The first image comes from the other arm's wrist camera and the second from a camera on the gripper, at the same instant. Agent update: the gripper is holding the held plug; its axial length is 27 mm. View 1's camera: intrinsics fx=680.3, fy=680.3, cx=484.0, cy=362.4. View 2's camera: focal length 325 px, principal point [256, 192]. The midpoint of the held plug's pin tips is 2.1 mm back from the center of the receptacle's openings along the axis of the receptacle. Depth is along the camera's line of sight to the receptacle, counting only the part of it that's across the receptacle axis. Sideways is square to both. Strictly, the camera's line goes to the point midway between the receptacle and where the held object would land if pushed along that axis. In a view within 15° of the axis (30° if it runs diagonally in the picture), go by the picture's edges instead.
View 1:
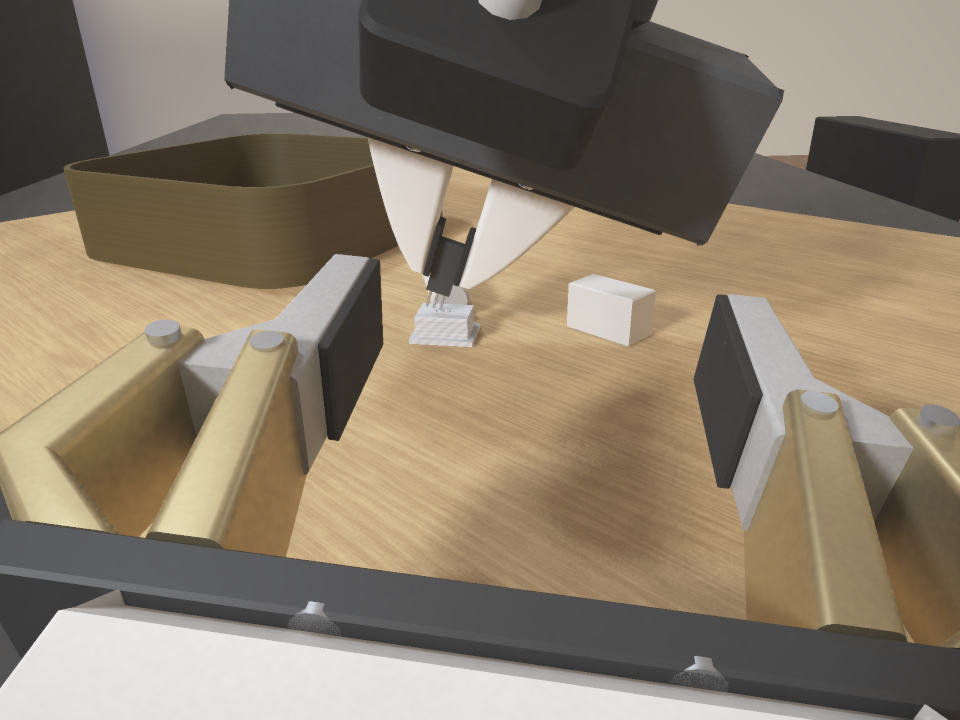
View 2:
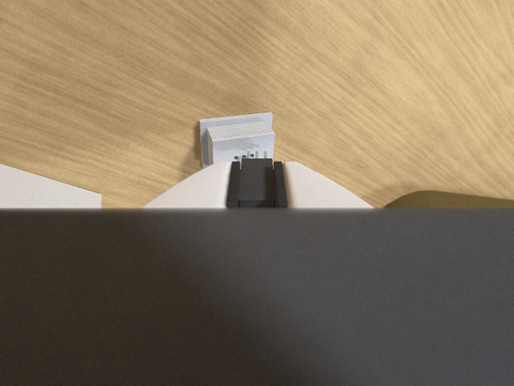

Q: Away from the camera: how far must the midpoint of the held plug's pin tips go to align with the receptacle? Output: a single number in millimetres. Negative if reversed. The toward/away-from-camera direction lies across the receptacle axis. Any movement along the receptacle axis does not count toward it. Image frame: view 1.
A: 1.8
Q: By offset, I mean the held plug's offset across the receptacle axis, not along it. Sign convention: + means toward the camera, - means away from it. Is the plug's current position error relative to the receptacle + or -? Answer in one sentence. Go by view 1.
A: The error is +.
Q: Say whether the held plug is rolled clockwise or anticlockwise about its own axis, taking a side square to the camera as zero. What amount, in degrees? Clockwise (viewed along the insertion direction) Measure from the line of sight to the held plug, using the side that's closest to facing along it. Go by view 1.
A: Hard to tell from this view: probably between 24.0° clockwise and 4.0° anticlockwise. I'd look again from closer, or from another side.
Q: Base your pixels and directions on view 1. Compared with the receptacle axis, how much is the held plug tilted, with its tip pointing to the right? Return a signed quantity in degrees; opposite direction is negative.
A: -15.9
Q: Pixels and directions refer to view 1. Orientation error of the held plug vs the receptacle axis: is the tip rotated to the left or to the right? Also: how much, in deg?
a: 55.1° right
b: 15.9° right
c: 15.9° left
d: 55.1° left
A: c
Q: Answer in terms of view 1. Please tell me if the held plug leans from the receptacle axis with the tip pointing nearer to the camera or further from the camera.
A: further
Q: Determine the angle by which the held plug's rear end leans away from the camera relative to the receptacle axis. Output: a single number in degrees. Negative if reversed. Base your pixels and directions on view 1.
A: -11.9
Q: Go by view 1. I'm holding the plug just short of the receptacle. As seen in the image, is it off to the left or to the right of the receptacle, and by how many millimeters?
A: To the left, 3.9 mm
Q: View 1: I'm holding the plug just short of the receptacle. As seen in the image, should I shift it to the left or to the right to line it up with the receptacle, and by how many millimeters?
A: To the right, 3.9 mm
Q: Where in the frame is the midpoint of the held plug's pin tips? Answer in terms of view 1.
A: [433, 307]
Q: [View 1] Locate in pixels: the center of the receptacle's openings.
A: [444, 310]
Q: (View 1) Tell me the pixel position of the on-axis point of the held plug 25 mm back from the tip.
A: [450, 247]
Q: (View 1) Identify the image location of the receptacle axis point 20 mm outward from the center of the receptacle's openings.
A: [442, 258]
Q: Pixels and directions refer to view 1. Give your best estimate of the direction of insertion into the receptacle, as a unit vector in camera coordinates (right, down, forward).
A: [0.01, 0.90, 0.43]
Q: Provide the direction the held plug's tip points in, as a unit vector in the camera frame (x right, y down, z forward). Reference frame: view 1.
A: [-0.28, 0.78, 0.56]
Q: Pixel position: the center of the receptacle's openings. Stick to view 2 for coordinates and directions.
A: [244, 157]
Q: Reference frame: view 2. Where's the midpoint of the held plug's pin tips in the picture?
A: [257, 152]
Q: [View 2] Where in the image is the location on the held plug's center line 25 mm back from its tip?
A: [257, 199]
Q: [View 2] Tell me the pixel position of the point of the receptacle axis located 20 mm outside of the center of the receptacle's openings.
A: [264, 199]
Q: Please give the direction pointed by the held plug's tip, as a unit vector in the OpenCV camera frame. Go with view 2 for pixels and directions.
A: [0.00, -0.55, 0.84]
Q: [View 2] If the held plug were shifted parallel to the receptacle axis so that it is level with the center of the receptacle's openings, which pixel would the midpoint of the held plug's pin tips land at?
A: [254, 148]
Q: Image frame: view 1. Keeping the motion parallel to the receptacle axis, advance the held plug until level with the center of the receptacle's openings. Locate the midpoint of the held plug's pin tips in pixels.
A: [433, 313]
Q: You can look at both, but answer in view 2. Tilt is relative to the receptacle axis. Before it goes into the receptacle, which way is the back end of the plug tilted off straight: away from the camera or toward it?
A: The back end is tilted 15.0° toward the camera.
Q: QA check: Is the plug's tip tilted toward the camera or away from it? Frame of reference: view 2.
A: The tip is tilted 15.0° away from the camera.
